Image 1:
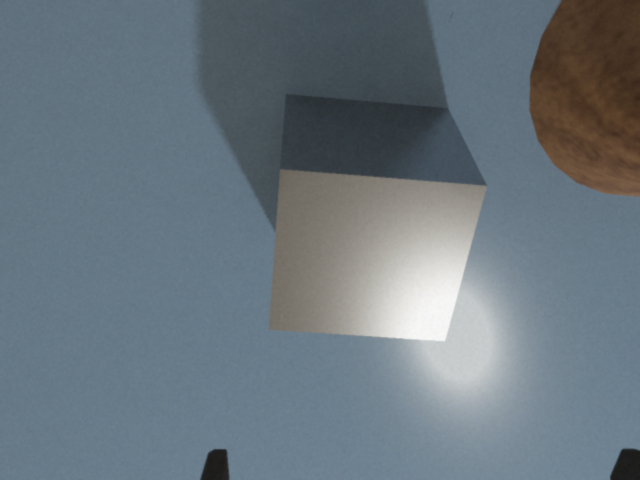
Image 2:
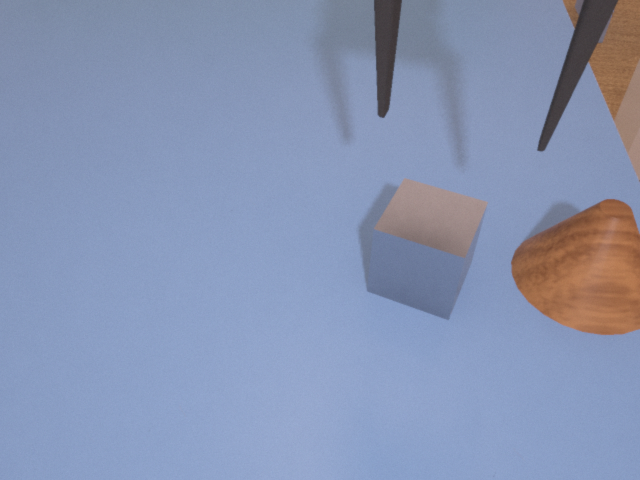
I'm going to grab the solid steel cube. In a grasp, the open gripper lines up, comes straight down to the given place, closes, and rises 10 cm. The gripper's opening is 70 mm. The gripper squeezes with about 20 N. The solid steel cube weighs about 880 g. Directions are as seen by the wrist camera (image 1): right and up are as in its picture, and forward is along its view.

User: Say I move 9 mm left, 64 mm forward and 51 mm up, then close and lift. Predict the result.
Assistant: It's held firmly, and lifts cleanly.
